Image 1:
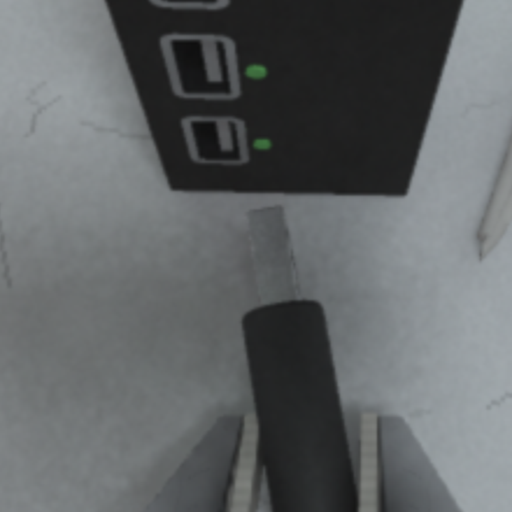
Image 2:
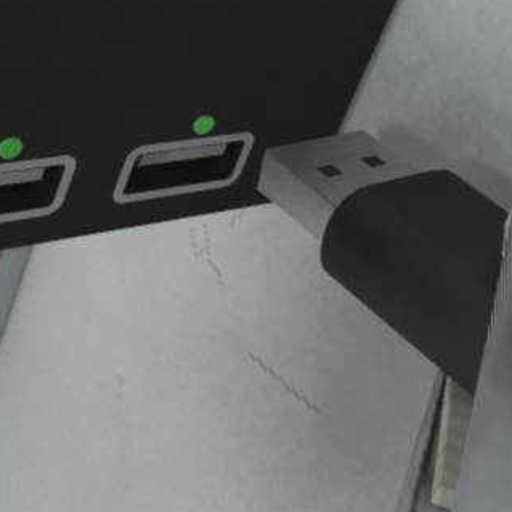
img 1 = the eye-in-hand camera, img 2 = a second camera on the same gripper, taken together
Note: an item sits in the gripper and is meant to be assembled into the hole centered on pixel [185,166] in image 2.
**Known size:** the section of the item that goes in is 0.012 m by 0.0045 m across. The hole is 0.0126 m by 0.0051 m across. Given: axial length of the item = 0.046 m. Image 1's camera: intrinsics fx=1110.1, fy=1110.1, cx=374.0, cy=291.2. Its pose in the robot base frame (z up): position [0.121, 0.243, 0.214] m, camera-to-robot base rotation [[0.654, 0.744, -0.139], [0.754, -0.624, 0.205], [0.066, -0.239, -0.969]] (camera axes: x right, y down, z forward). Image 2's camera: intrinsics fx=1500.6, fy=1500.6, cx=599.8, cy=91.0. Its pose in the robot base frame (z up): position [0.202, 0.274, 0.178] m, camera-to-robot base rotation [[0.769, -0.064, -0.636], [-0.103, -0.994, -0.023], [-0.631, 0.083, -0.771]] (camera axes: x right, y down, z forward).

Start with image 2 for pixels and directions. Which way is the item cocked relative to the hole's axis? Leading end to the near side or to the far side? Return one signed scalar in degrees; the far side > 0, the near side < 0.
8
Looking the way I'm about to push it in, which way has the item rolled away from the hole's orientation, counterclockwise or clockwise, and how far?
Counterclockwise, 4°.
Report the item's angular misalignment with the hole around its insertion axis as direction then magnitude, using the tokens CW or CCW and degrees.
CCW 4
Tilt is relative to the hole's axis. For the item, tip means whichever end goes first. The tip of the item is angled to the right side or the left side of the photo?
It is angled to the left side.
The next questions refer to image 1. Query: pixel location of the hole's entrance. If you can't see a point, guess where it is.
[216, 141]
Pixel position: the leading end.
[268, 223]
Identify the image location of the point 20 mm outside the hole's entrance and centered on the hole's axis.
[210, 307]
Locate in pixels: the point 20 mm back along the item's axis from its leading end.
[295, 382]
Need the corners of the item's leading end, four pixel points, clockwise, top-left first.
[244, 211], [282, 204], [290, 234], [255, 240]
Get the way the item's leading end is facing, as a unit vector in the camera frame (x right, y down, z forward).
[-0.18, -0.95, 0.24]
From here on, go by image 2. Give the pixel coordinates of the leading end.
[310, 158]
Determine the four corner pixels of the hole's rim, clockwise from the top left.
[136, 153], [246, 139], [230, 178], [120, 195]
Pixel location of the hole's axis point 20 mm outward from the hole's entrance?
[299, 305]
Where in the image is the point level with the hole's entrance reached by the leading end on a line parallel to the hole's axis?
[268, 110]
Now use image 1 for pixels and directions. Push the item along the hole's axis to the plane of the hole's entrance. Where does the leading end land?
[269, 165]
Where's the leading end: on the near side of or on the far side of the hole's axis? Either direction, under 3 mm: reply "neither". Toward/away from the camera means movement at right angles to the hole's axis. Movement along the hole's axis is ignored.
far side
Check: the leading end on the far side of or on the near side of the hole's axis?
far side
